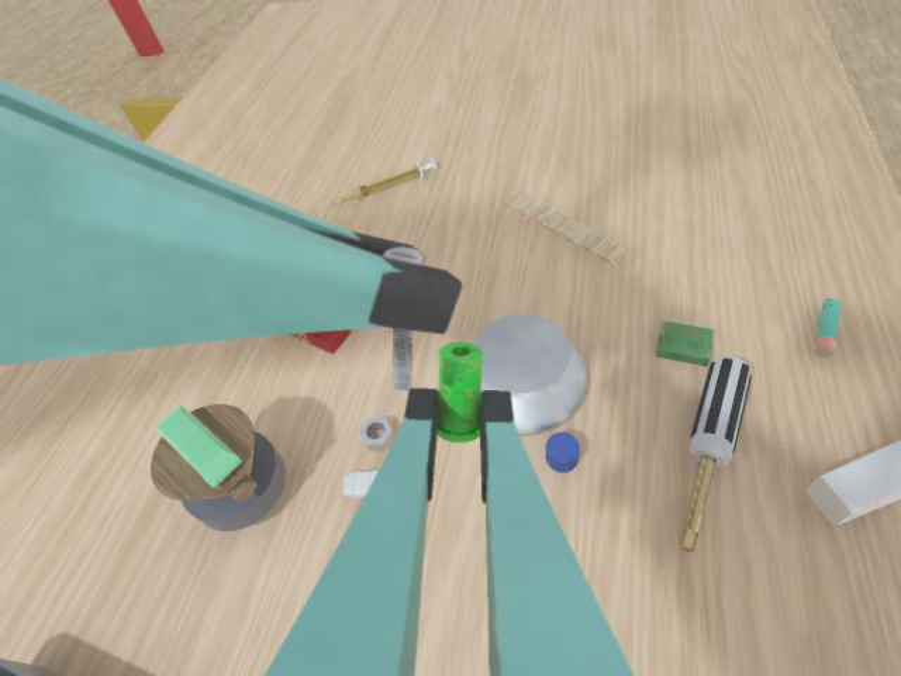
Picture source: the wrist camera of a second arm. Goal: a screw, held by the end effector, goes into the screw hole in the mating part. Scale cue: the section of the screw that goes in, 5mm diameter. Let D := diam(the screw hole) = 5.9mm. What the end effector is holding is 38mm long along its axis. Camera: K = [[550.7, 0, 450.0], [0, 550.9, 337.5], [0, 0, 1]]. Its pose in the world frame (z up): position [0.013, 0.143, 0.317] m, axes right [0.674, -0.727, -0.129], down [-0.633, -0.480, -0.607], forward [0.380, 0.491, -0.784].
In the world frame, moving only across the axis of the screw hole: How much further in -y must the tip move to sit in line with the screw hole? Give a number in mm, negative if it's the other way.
-3.0
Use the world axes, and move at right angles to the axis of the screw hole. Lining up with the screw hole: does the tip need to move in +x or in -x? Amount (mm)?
+x, 24.5 mm
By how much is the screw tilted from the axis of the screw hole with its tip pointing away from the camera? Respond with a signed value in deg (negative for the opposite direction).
+5.9
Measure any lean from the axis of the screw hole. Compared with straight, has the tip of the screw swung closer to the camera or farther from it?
farther
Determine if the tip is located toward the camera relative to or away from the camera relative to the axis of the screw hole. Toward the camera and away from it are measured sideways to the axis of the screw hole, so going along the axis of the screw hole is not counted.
Toward
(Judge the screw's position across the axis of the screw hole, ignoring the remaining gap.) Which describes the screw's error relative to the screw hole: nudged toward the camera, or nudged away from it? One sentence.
It's nudged toward the camera.
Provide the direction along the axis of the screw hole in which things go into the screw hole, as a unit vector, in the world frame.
[-0.40, -0.19, -0.90]
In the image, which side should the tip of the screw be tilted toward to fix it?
Right
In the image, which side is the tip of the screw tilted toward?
Left
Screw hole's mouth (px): (460, 351)
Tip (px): (402, 386)
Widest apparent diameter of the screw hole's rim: 20 px
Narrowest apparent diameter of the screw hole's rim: 9 px
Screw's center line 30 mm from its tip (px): (402, 285)
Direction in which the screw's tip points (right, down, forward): [-0.05, 0.84, 0.55]
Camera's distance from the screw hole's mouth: 16.6 cm
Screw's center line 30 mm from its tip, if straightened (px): (399, 280)
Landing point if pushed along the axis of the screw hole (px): (402, 391)
